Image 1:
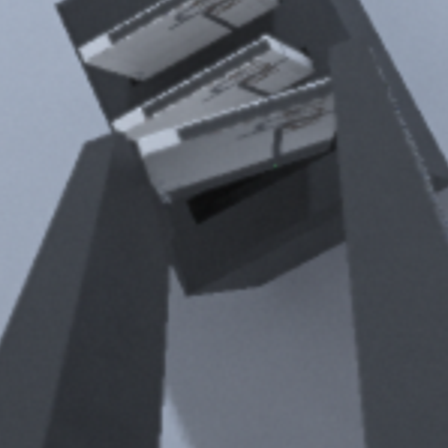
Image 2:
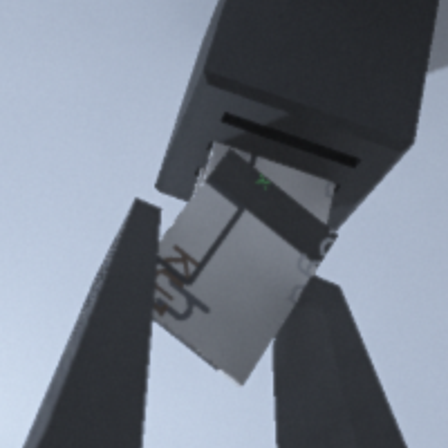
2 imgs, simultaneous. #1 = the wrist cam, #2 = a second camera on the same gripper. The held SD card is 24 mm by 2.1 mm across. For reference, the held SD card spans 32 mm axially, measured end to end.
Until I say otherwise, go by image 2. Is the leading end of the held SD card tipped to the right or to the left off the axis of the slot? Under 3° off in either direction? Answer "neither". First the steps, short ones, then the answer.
Leading end at (282, 192)
30 mm back along its center line: (187, 329)
If it were straight, that would be at (241, 357)
The difference has a component of 59.0 px to the left
At about 6.38 px/mm, that's 59.0 / 6.38 = 9.2 mm
Its tail end leans asin(9.2 / 30) = 18° that way, so its leading end points to the right
Answer: right
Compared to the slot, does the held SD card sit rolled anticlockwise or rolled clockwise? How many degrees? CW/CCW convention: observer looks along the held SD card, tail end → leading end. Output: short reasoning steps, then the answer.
Across its leading end, its midline runs from (228, 149) to (336, 236)
Matched to the slot, that would run from (225, 153) to (340, 233)
So it's rolled about 8° clockwise
Answer: clockwise, 8°
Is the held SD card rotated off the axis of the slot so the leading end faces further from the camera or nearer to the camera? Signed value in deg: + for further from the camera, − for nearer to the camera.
3
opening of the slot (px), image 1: (268, 170)
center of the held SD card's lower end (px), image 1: (242, 170)
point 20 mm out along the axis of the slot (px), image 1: (227, 163)
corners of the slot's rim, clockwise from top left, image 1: (185, 200), (340, 115), (353, 140), (196, 225)
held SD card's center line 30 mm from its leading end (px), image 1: (242, 119)
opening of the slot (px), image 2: (290, 140)
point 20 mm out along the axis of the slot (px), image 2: (265, 239)
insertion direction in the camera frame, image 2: [0.25, -0.82, 0.52]
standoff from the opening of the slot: 10.5 mm
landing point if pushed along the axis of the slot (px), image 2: (295, 142)
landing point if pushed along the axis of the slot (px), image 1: (263, 173)
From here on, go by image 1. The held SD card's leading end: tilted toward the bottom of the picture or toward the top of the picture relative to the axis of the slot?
down
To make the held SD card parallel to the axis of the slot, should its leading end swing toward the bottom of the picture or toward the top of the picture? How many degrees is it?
up, 11°
